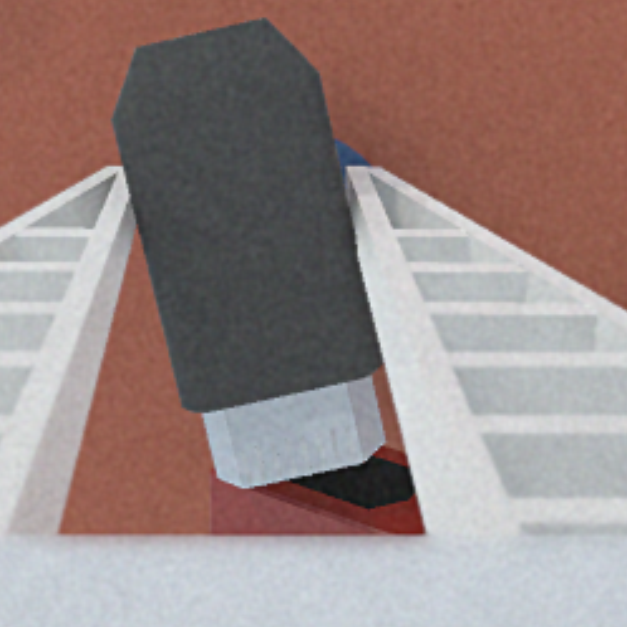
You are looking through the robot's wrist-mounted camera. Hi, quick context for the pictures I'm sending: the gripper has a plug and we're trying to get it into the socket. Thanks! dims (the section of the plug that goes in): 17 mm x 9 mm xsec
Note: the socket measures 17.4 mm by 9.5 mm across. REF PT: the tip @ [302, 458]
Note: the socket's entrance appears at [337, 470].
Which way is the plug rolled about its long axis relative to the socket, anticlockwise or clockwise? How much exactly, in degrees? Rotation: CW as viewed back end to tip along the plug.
33 deg anticlockwise
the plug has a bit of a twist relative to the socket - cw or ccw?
ccw
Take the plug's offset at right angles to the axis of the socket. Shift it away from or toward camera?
Away
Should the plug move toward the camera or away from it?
away
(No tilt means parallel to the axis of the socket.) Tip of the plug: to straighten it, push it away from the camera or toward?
Away
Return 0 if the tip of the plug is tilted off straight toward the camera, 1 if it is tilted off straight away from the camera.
0
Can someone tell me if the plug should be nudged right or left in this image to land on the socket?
It should be nudged right.
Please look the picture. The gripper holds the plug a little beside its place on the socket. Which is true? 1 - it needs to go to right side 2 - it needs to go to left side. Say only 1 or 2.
1
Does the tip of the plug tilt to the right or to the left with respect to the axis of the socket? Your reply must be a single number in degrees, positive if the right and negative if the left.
14
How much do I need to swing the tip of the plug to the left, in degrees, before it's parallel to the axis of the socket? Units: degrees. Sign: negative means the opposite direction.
14
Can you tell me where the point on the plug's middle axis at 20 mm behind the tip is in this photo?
[257, 267]
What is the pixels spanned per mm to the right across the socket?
9.5
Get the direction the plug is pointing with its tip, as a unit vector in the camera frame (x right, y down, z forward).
[0.22, 0.97, 0.12]
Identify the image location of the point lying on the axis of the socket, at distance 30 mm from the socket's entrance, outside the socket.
[345, 198]
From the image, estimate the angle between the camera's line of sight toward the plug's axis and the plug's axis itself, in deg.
68
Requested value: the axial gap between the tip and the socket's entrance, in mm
4.5
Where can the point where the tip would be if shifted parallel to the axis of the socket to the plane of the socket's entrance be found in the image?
[301, 498]
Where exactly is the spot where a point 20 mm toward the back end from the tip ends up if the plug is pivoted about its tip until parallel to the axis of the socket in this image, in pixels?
[305, 270]
